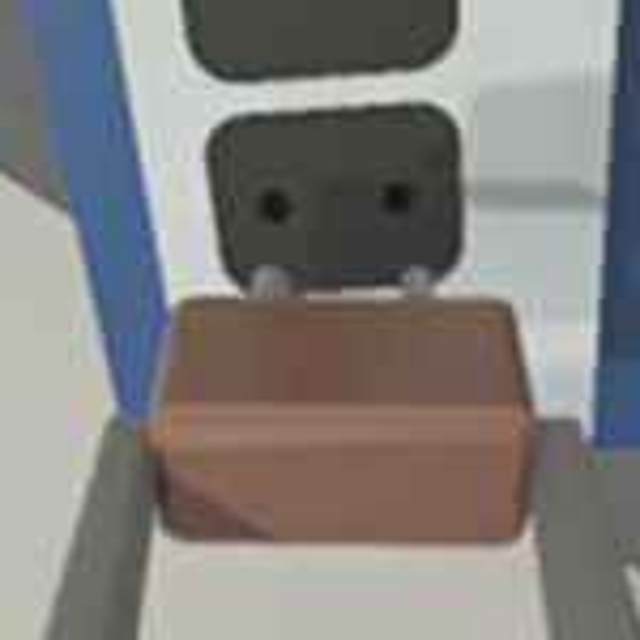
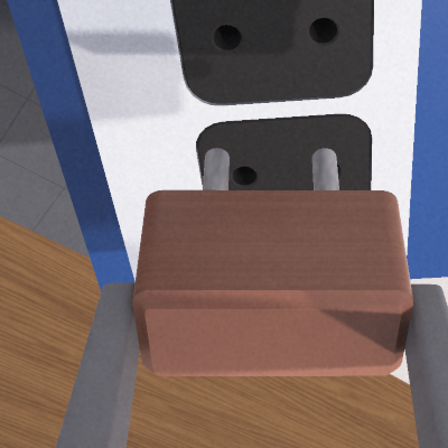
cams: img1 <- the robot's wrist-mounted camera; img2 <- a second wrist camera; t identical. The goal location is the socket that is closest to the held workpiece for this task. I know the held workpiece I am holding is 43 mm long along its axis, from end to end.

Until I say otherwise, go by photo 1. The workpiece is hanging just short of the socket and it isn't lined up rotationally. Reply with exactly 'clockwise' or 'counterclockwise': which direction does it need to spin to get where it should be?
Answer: counterclockwise
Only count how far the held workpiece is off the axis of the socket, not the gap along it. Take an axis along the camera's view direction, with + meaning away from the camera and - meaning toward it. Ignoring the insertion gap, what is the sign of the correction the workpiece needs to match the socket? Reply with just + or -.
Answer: +
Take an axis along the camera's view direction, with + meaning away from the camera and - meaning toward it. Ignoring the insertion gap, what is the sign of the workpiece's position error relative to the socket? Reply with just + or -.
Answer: -
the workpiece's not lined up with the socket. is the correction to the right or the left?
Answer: to the left
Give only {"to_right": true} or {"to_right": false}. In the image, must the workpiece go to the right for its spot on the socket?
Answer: {"to_right": false}
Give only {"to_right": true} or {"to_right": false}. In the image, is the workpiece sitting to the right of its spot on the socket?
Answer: {"to_right": true}
